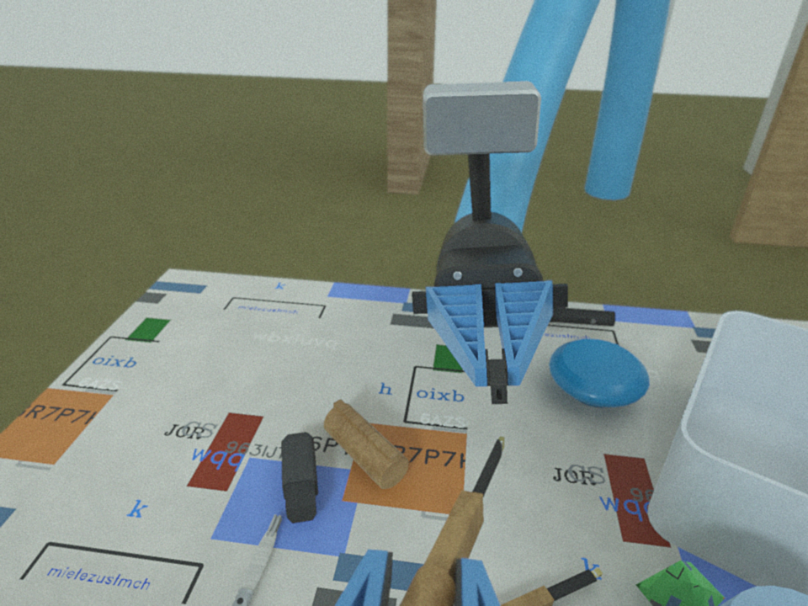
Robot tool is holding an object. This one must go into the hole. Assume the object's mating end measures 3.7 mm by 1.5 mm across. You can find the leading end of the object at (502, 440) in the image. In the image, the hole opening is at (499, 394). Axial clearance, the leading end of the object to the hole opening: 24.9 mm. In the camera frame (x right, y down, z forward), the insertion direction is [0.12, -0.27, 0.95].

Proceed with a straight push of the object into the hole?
Not yet. Swing the object's back end 16.3 deg right, pivoting on its tip. Move the object 1 mm right and 4 mm towards the camera. Then guide it straight in.

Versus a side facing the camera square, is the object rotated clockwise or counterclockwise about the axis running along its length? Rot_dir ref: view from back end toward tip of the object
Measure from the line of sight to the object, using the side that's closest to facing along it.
counterclockwise
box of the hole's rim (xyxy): [496, 389, 502, 399]
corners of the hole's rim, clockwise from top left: (496, 389), (501, 389), (502, 399), (496, 399)
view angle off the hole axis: 25.3 deg
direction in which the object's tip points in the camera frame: [0.39, -0.29, 0.87]
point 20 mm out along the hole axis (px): (502, 421)
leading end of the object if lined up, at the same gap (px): (503, 429)
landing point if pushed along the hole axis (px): (498, 404)
